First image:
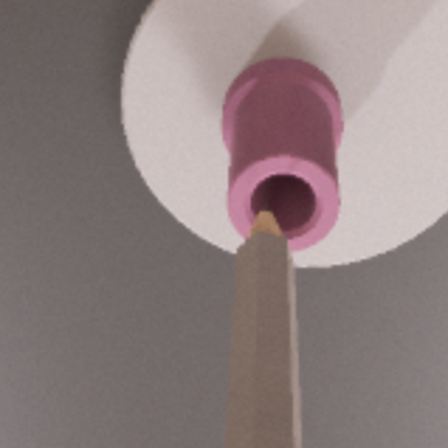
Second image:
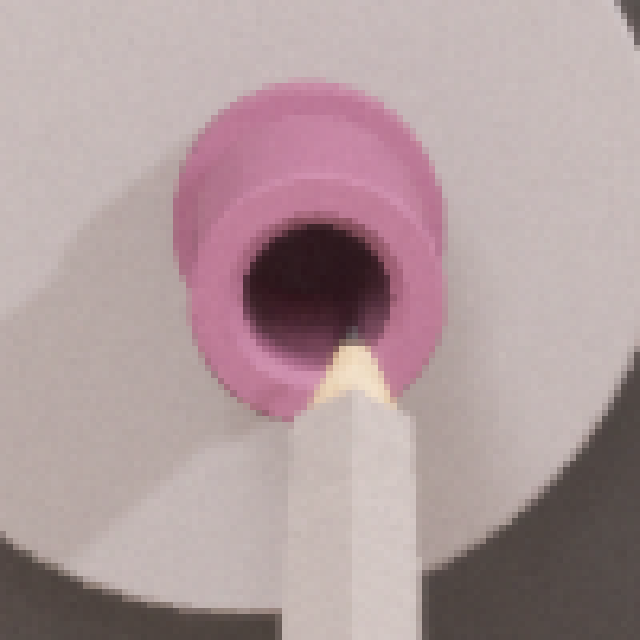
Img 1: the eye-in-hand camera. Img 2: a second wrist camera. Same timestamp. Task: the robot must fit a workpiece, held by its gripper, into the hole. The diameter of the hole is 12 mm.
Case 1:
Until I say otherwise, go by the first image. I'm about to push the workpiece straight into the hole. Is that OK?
Not yet. Swing the workpiece's tail end 8° away from the camera, pivoting on its leading end. Shift the workpiece 3.2 mm right and 1.4 mm away from the camera. Then guide it straight in.

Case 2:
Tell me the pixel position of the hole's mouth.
[283, 205]

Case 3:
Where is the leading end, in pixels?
[265, 207]

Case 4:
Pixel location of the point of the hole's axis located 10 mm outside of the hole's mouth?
[284, 233]

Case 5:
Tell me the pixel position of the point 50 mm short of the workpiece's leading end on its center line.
[264, 328]

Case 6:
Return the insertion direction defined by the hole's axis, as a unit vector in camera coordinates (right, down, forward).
[-0.01, -0.43, 0.90]

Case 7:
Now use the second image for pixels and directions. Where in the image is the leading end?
[353, 335]

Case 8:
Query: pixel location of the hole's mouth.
[317, 301]

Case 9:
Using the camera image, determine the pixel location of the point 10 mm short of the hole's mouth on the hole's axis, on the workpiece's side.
[320, 328]

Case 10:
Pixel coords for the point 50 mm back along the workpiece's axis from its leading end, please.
[350, 613]

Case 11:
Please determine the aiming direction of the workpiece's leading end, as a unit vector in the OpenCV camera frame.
[-0.01, -0.29, 0.96]

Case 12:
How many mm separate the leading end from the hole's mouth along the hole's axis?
3.1 mm

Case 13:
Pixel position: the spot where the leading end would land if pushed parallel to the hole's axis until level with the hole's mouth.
[352, 327]

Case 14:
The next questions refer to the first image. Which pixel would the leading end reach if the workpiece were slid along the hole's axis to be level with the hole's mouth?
[265, 198]

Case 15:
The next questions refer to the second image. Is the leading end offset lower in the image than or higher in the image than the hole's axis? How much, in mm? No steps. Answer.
lower, 2.1 mm
